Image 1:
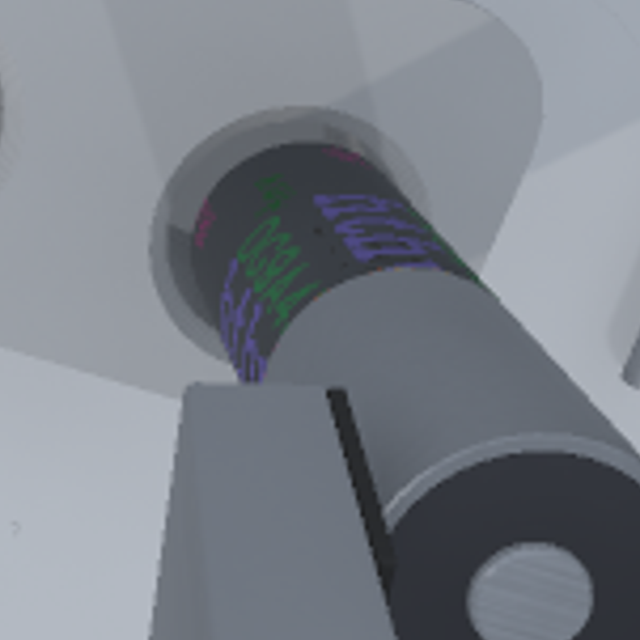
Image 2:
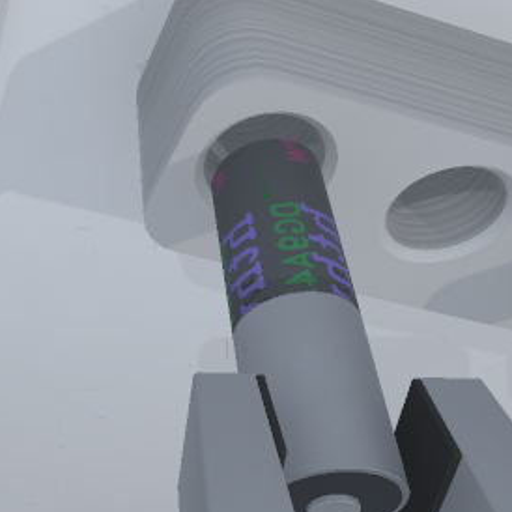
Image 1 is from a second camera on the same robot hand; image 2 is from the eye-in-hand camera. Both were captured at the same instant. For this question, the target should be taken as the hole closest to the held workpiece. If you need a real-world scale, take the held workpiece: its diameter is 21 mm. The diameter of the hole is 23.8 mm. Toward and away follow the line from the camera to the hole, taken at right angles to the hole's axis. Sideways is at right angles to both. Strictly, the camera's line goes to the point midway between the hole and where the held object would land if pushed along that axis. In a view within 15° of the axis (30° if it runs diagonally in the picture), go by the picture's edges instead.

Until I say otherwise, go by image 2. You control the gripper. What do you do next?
It's lined up and straight, so push it straight in.
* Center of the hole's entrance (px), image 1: (290, 243)
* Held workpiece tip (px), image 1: (298, 245)
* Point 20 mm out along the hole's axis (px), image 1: (335, 311)
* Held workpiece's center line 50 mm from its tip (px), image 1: (437, 458)
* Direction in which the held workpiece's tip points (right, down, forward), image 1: [0.03, -0.33, 0.94]
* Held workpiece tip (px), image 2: (264, 180)
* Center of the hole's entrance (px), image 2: (265, 169)
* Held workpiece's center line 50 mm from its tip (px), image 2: (308, 389)
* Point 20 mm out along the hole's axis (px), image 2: (279, 241)
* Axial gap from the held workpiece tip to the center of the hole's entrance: 2 mm
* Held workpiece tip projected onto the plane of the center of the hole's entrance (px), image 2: (263, 171)
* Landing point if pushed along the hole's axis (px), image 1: (293, 237)
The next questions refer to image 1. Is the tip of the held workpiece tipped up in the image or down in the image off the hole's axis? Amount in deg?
0 deg
